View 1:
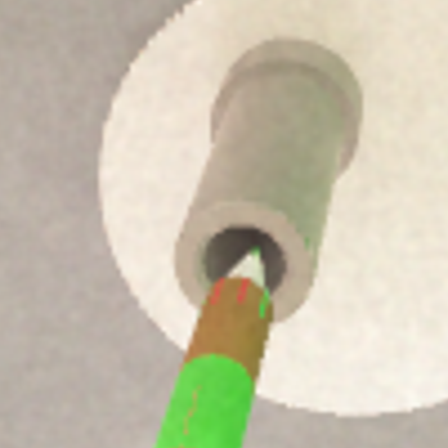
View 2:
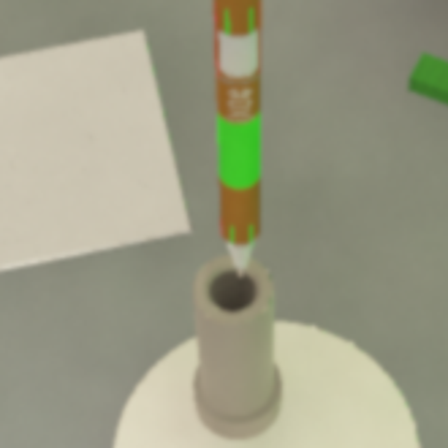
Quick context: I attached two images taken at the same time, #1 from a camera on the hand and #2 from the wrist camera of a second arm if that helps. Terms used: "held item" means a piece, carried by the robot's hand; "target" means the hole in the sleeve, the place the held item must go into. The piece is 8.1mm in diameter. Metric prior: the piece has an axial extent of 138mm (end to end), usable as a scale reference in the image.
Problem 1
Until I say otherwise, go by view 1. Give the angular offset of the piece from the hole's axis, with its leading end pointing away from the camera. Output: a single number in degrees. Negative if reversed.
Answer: 2

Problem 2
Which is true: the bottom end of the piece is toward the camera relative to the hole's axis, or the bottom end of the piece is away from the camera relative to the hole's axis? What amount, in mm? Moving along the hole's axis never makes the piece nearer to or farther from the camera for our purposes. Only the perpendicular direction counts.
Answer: toward, 3 mm

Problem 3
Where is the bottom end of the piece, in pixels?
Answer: [255, 252]

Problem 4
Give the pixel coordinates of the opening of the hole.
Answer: [243, 267]

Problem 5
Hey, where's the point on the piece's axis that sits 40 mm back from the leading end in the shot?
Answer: [211, 403]

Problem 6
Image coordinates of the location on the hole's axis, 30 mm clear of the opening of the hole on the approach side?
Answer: [208, 385]

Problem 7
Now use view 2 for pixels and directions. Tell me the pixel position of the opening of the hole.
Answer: [232, 288]

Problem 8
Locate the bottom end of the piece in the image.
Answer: [241, 274]

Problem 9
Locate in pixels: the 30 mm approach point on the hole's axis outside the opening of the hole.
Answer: [229, 213]

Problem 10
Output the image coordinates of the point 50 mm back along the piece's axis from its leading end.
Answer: [239, 131]

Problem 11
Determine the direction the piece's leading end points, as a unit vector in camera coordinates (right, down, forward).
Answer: [-0.01, 0.51, 0.86]

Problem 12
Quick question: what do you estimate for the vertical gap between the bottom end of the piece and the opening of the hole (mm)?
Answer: 1 mm

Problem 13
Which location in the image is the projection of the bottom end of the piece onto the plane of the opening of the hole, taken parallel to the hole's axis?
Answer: [241, 277]

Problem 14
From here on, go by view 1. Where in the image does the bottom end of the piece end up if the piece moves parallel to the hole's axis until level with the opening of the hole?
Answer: [256, 247]

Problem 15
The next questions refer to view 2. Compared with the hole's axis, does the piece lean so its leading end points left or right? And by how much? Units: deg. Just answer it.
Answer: left, 1°
